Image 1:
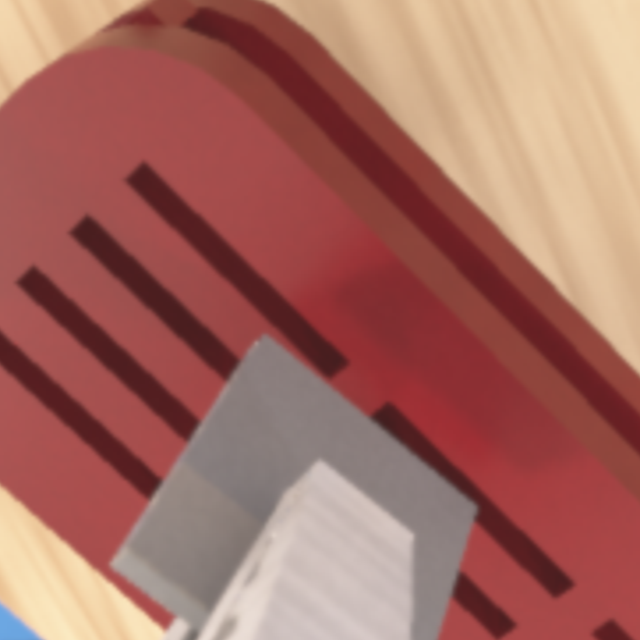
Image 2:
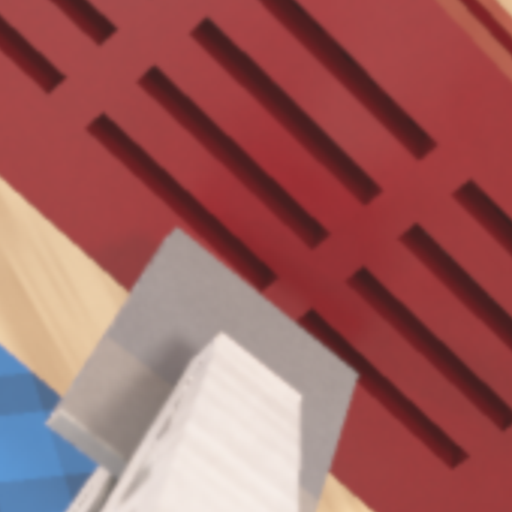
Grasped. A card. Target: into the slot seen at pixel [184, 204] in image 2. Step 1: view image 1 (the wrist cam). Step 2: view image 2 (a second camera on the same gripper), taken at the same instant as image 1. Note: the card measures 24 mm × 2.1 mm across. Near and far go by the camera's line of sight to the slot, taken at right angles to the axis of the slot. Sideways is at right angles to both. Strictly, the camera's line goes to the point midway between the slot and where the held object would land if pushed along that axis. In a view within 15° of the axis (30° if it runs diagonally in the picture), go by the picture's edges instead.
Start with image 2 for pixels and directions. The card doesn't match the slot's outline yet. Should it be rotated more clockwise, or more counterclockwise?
It should be rotated more clockwise.
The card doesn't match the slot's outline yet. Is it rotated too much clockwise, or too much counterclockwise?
It's rotated too much counterclockwise.
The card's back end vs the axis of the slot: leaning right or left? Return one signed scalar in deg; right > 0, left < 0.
-1.6
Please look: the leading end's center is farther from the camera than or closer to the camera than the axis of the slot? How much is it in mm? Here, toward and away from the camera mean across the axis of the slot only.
4.9 mm farther
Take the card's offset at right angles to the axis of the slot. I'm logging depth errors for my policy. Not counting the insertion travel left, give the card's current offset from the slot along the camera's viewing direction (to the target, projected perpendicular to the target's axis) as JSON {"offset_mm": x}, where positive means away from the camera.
{"offset_mm": 4.9}
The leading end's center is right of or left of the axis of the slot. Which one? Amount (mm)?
11.7 mm right
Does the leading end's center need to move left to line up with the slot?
Yes
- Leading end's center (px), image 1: [366, 428]
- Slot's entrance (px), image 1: [474, 502]
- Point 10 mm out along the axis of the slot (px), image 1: [449, 567]
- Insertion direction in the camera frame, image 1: [0.09, -0.39, 0.92]
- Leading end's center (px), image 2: [263, 307]
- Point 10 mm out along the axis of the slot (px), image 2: [158, 249]
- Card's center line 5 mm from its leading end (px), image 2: [251, 333]
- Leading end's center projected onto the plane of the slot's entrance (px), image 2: [270, 288]
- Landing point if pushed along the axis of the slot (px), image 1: [378, 405]
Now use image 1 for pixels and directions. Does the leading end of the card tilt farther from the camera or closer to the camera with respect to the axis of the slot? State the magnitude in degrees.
1.3° farther
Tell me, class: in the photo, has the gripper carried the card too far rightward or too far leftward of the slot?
It has carried it too far leftward.
